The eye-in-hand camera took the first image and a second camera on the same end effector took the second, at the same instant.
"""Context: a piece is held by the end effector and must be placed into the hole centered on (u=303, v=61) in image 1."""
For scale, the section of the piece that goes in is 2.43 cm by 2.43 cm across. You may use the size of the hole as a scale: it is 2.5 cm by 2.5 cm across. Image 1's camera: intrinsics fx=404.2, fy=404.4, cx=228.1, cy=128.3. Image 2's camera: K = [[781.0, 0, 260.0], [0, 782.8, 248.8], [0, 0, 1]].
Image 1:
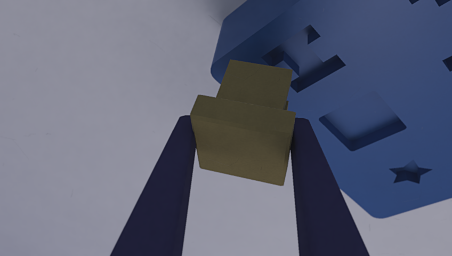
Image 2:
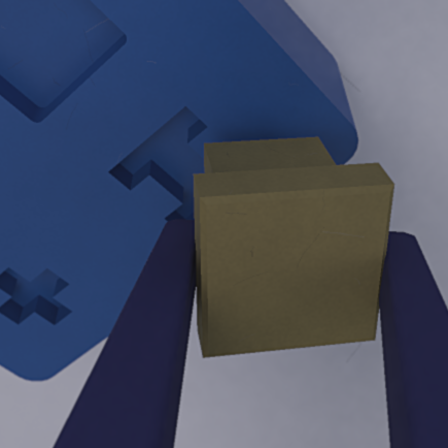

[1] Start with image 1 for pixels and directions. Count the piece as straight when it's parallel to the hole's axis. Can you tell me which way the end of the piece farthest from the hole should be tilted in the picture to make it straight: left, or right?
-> Right
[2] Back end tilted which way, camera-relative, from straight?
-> Away from the camera.
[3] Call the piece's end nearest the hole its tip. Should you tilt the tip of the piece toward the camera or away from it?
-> away
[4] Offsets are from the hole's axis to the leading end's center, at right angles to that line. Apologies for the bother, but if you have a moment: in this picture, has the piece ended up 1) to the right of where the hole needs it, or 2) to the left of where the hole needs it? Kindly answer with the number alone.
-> 2
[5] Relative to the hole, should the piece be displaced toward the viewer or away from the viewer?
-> Toward the viewer
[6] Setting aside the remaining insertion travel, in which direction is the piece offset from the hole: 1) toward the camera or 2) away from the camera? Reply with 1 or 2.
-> 2
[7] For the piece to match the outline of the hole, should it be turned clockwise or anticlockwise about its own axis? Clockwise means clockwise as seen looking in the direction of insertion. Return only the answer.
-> anticlockwise
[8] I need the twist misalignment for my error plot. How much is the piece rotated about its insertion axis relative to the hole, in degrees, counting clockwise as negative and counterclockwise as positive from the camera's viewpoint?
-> -43°
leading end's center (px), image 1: (260, 86)
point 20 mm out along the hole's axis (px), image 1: (303, 93)
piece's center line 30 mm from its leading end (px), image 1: (242, 145)
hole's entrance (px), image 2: (185, 174)
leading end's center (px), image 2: (260, 192)
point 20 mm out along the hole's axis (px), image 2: (182, 226)
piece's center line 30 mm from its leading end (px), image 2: (291, 265)
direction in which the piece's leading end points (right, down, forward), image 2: [-0.19, -0.51, 0.84]
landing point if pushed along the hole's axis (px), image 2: (257, 160)
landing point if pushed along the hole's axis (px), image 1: (262, 66)
